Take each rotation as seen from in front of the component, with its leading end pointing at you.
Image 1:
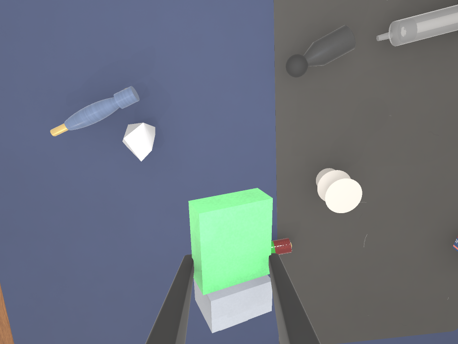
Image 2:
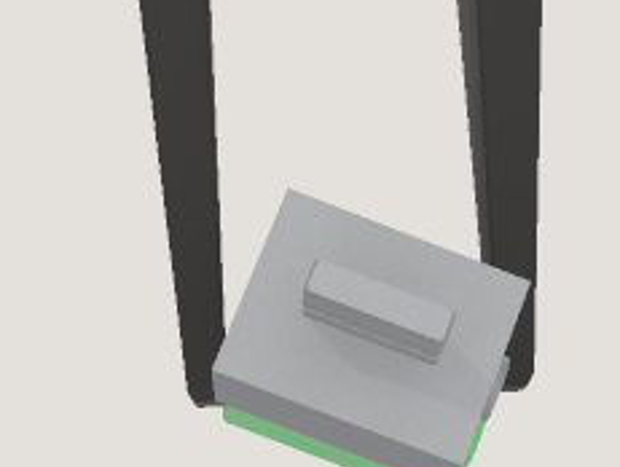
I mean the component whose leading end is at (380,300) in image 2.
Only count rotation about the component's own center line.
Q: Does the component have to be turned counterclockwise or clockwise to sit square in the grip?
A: Counterclockwise
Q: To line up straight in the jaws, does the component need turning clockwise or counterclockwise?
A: Counterclockwise
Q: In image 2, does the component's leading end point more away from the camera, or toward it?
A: Toward
